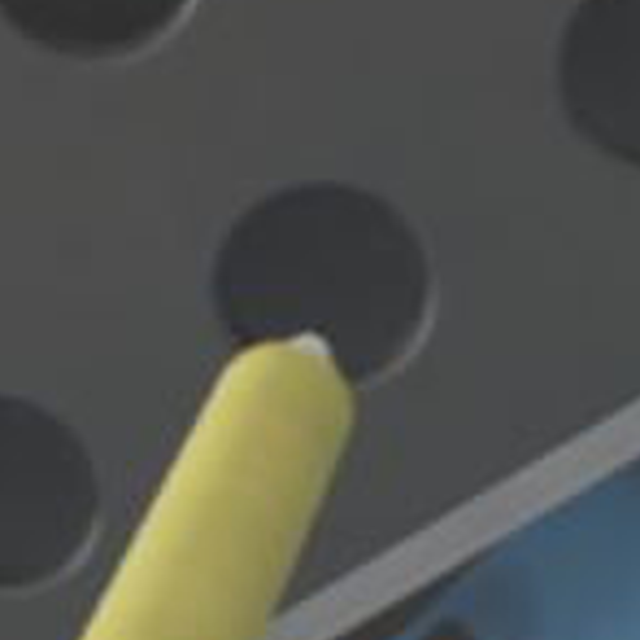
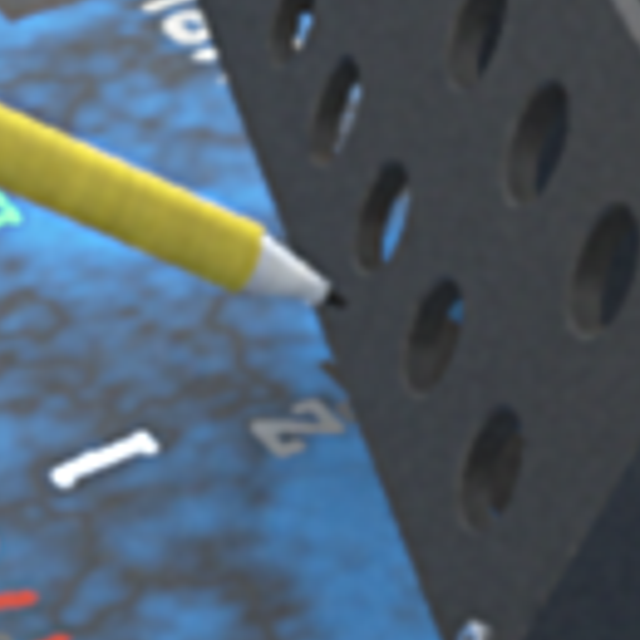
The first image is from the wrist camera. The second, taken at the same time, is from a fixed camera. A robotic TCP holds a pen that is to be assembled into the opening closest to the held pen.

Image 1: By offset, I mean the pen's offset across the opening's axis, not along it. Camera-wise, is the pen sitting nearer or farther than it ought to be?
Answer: nearer
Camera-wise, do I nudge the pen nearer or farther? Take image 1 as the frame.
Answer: farther
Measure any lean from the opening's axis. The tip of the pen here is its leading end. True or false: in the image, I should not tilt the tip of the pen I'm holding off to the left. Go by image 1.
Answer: False
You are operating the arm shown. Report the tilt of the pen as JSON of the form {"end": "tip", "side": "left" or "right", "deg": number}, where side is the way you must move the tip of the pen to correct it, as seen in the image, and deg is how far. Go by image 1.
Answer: {"end": "tip", "side": "left", "deg": 7}
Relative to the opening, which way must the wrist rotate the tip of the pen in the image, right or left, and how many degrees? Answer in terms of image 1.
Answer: Left, 7 degrees
